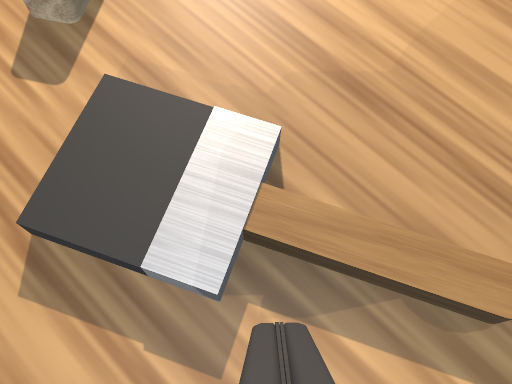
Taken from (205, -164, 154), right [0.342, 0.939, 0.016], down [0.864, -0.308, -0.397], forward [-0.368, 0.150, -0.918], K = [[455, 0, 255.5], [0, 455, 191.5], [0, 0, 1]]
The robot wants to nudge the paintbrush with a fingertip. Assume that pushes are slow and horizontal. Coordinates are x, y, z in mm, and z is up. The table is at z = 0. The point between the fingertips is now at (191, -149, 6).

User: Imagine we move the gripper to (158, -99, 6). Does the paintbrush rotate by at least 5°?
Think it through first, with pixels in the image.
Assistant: The push goes from (279, 327) to (373, 187).
In the image, it goes mostly up.
The center of mass is at (227, 203).
The push's line passes right of the center of mass.
Pushing up, right of the center of mass, turns it counterclockwise.
Answer: Yes.
